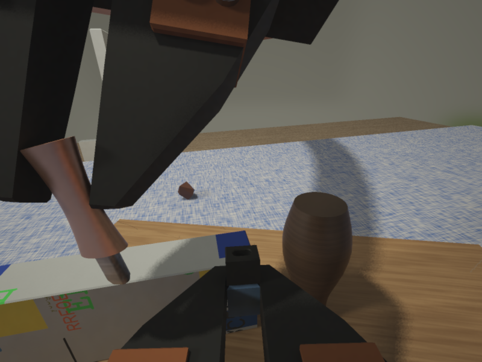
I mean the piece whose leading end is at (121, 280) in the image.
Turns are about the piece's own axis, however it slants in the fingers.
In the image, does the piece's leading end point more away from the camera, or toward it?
away
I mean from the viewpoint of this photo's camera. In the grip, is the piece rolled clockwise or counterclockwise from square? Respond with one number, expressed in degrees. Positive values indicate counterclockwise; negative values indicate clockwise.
-20
